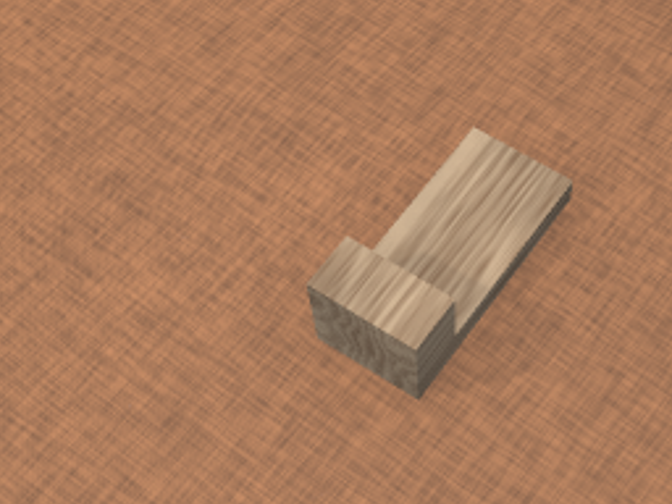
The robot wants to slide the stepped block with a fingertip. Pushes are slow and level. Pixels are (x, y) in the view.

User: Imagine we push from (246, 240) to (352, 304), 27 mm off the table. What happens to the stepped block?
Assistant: It slides, and turns counterclockwise by about 20° (seen from above).
